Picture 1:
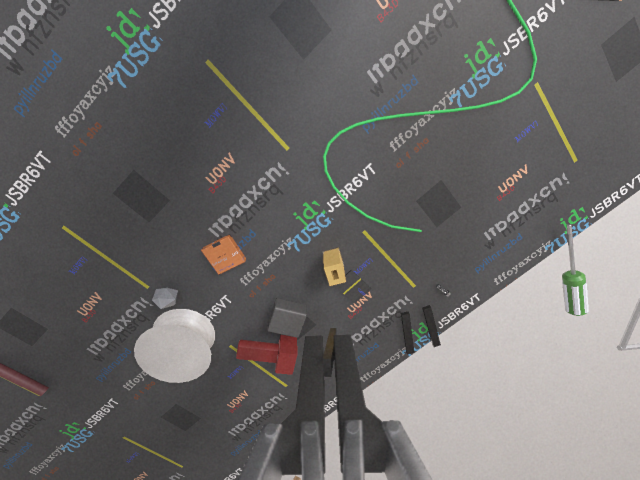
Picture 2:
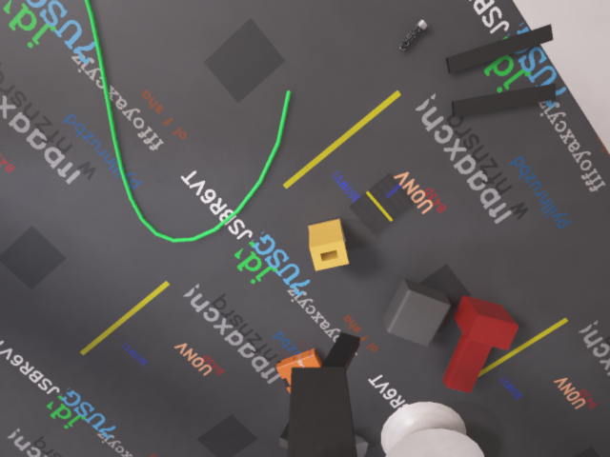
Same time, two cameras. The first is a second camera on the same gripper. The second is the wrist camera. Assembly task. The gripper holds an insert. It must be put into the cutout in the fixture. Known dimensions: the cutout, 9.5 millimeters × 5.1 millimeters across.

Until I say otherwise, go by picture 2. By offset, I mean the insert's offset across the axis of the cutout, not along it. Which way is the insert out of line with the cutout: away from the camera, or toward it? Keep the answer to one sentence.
It is out of line away from the camera.
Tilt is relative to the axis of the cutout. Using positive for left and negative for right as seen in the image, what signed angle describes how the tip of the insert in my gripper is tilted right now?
-26°
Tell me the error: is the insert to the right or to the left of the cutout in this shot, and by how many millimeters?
To the right, 5 millimeters
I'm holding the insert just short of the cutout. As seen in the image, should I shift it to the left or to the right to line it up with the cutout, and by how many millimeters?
To the left, 5 mm
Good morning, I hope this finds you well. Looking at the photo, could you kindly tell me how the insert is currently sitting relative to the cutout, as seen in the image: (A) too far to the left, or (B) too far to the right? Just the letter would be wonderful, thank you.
B
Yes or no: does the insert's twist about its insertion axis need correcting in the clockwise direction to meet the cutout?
No
